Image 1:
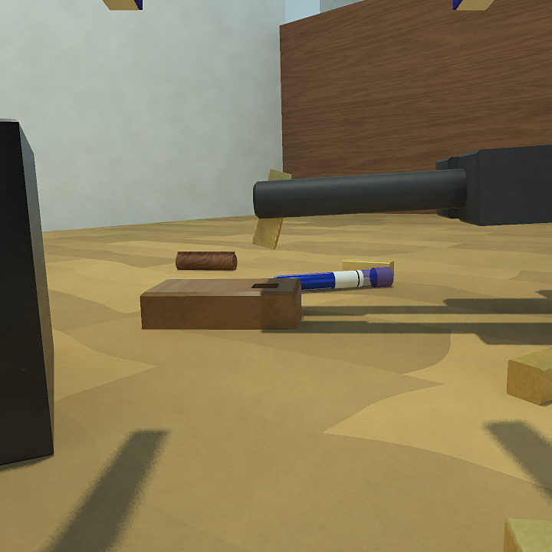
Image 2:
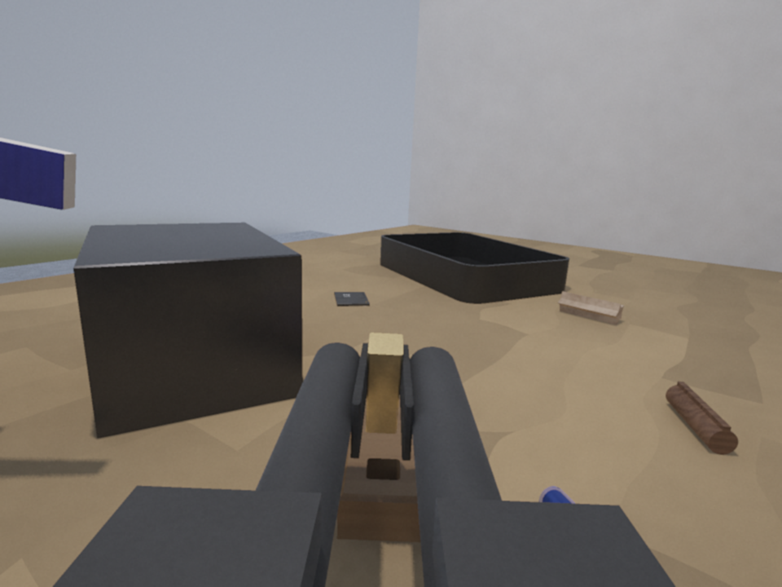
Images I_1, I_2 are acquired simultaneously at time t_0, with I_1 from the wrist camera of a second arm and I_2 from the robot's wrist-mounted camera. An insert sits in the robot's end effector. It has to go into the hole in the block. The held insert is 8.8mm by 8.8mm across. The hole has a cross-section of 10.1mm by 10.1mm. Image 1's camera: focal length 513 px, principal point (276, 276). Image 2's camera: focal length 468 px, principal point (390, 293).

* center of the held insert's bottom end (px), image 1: (264, 245)
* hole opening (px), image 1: (265, 285)
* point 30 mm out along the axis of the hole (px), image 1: (263, 207)
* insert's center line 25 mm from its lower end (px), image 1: (280, 180)
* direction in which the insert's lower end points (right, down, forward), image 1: [-0.24, 0.95, 0.18]
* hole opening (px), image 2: (383, 468)
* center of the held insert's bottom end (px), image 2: (381, 421)
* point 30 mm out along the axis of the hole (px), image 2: (387, 376)
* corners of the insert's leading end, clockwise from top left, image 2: (367, 409), (396, 411), (396, 434), (365, 432)
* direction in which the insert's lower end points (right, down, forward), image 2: [-0.05, 0.85, 0.52]
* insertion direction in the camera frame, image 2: [-0.04, 0.96, 0.27]
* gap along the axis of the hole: 15.9 mm
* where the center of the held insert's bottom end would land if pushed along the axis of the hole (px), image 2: (379, 468)
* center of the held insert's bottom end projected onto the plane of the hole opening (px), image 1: (265, 286)
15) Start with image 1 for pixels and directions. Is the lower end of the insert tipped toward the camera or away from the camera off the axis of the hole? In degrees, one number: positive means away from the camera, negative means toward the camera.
2
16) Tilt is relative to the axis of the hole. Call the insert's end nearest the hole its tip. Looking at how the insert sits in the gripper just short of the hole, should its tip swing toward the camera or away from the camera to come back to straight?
Its tip should swing 2° toward the camera.
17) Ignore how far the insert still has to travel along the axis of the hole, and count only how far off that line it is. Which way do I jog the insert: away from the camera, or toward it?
away
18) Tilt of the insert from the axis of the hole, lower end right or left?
left
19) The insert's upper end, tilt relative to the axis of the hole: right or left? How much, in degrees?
right, 16°
